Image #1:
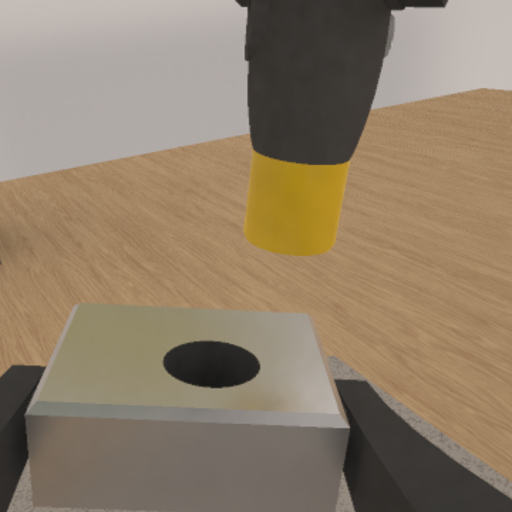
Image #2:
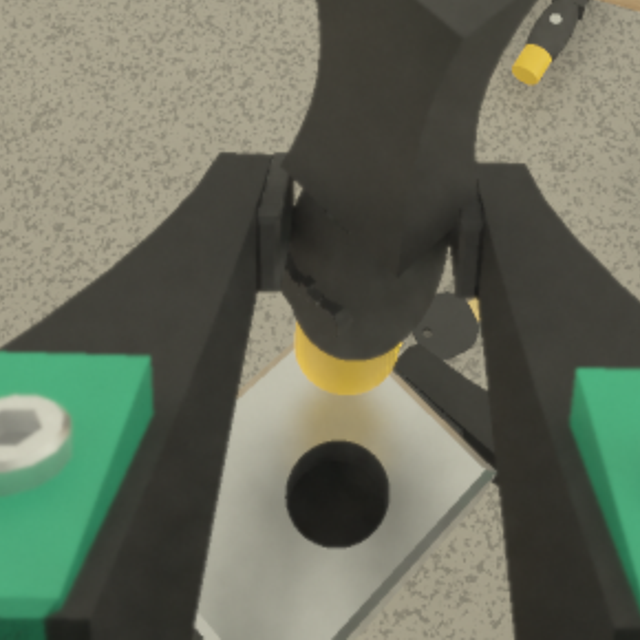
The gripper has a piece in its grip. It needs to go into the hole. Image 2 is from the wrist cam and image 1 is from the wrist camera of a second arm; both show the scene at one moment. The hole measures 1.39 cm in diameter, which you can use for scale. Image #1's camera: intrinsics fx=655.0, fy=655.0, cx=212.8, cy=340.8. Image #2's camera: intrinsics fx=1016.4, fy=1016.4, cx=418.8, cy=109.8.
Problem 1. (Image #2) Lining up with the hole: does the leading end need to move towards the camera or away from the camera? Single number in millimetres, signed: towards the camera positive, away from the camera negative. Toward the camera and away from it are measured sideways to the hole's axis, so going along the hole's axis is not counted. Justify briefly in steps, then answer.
Image #2: leading end at (346, 345), hole at (337, 492)
Image #1: leading end at (288, 239), hole at (211, 362)
Let g be the gap along the axis, d the offset away from image #2's camera, and s the offset to the right in image #2
s ≈ -0.7 mm
In image #2 it looks 17.6 mm out along the axis: 0.24 g + 0.97 d + 0.01 s = 17.6
In image #1 it looks 18.6 mm out along the axis: 0.88 g + 0.33 d - 0.35 s = 18.6
Solving: g = 15.5 mm, d = 14.3 mm
Final answer: 14.3
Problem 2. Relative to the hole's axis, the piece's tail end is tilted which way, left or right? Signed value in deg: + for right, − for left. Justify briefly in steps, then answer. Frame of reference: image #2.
Leading end at (346, 345)
50 mm back along its center line: (389, 136)
If it were straight, that would be at (365, 134)
The difference has a component of 24.6 px right
At about 11.41 px/mm, that's 24.6 / 11.41 = 2.2 mm
Its tail end leans asin(2.2 / 50) = 3° that way, so its leading end points left
Final answer: 3
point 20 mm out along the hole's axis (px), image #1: (220, 226)
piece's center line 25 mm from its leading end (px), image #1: (315, 53)
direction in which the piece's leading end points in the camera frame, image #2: [-0.14, 0.56, 0.82]
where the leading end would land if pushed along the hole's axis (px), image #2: (342, 387)
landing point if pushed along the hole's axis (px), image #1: (277, 335)
